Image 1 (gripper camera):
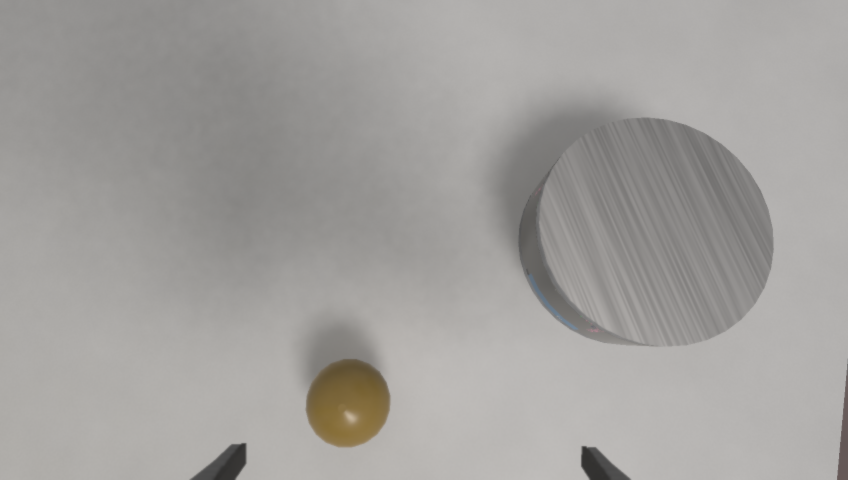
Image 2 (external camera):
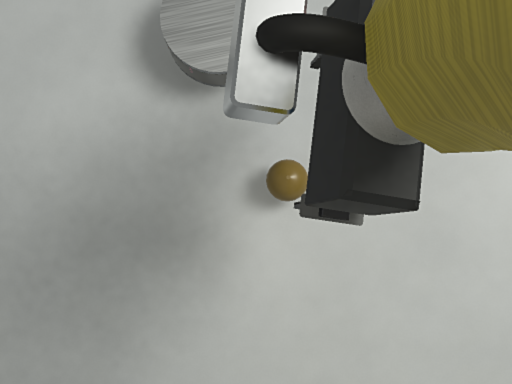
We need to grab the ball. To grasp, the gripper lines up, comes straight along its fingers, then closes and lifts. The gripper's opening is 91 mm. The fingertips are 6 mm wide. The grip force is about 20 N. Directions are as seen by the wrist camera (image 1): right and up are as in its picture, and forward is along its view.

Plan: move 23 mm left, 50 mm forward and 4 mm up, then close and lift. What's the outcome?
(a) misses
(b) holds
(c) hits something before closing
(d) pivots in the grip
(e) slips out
b

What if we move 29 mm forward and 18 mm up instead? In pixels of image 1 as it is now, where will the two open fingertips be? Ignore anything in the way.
(280, 358) and (551, 361)

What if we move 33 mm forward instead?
(283, 409) and (548, 411)

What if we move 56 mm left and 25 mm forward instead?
(104, 417) and (384, 420)

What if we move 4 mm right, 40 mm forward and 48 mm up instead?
(300, 266) and (554, 269)

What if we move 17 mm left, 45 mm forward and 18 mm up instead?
(247, 346) and (493, 349)

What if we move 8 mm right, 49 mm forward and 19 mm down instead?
(317, 443) and (557, 445)

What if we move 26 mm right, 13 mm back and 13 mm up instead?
(332, 422) and (704, 426)
